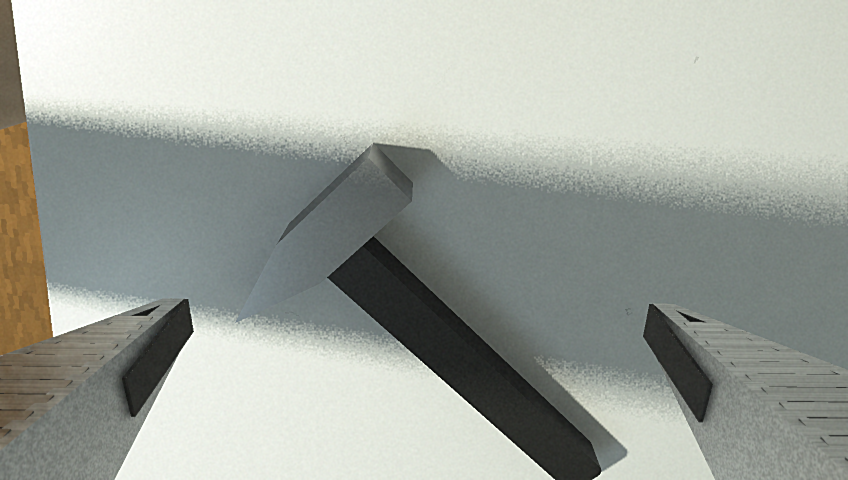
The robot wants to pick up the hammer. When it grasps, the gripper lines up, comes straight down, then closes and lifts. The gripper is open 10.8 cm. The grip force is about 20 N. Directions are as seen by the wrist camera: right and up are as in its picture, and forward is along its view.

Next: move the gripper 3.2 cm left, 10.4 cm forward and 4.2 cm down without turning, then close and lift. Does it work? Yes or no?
No

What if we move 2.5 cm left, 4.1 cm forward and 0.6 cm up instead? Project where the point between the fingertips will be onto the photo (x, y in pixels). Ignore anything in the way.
(339, 279)

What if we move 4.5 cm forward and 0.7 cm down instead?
(420, 321)
